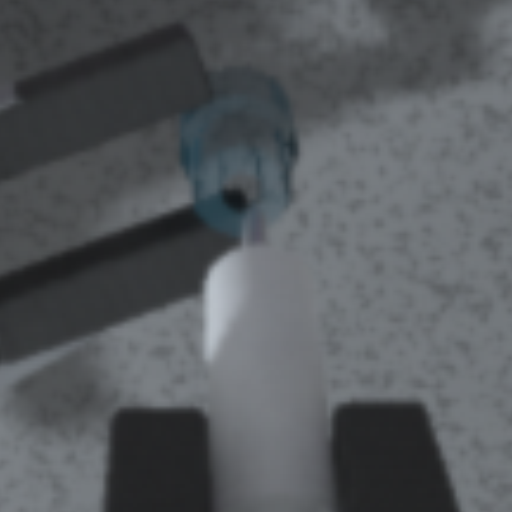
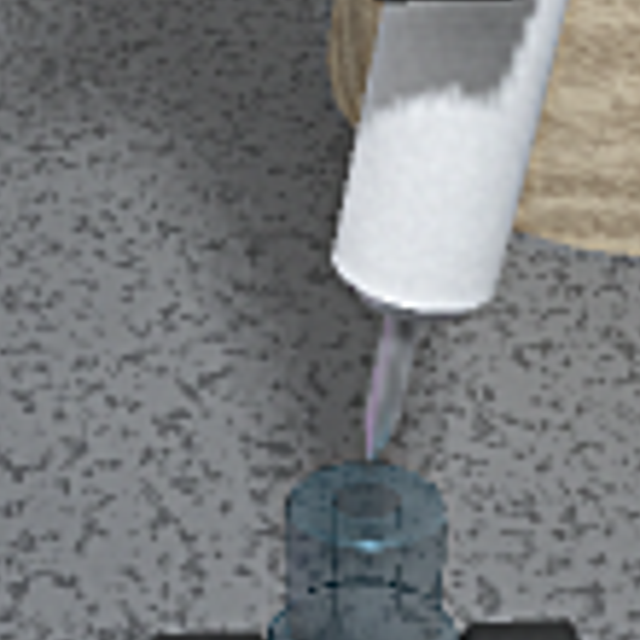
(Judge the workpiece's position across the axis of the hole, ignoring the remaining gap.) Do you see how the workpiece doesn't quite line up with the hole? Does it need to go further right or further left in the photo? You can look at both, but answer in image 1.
It needs to go further left.
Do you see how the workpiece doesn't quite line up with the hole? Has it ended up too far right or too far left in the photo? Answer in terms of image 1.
It's ended up too far right.
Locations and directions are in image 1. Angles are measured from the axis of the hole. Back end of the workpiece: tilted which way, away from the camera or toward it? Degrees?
Away from the camera, 9.9°
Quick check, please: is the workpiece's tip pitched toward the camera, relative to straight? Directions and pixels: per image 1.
Yes
